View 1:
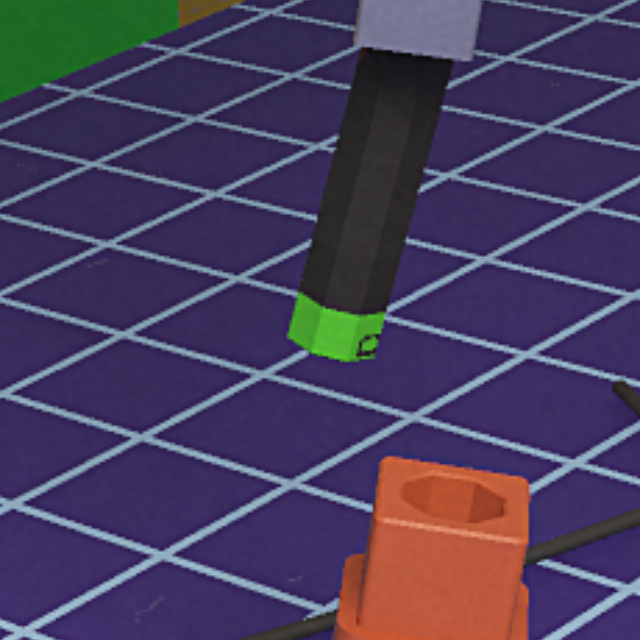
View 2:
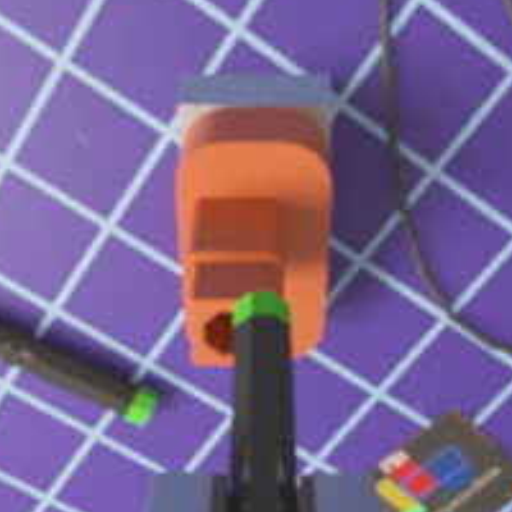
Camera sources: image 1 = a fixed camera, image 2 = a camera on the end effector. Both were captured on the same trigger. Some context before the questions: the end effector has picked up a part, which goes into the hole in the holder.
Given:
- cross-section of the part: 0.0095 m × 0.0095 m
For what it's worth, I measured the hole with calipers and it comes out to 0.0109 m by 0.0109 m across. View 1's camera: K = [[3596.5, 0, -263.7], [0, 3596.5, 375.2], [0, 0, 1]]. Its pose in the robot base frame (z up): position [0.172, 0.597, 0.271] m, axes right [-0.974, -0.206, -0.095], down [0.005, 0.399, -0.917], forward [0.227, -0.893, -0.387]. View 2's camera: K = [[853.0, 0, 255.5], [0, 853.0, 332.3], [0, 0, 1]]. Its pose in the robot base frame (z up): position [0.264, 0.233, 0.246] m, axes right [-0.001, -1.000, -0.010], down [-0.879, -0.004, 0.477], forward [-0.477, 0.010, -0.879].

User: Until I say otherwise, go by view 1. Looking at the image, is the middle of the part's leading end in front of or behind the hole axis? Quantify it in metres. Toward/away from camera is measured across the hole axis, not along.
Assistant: 0.006 m behind
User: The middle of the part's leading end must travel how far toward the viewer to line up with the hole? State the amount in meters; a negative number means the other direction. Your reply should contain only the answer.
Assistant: +0.006
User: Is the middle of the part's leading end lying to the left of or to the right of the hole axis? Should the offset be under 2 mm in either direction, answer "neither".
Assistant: left
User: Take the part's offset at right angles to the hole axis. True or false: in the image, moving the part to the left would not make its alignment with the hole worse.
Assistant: False
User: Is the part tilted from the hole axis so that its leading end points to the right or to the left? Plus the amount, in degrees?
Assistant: 5° left
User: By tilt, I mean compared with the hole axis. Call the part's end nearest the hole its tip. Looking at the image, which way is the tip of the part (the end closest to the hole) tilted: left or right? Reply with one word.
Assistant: left
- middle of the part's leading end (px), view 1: (331, 342)
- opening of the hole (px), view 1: (453, 497)
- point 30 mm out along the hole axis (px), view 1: (499, 241)
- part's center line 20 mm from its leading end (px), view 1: (375, 174)
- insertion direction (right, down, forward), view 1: [-0.08, 0.90, 0.42]
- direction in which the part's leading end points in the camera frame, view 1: [-0.16, 0.89, 0.43]
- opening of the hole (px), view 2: (232, 334)
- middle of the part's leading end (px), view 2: (262, 311)
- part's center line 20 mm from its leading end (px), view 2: (263, 399)
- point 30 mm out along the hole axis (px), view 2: (226, 446)
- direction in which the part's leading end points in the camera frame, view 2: [0.00, -0.69, 0.72]
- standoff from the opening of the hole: 0.013 m
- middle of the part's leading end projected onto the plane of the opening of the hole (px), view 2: (263, 268)
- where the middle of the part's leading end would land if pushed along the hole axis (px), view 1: (313, 451)
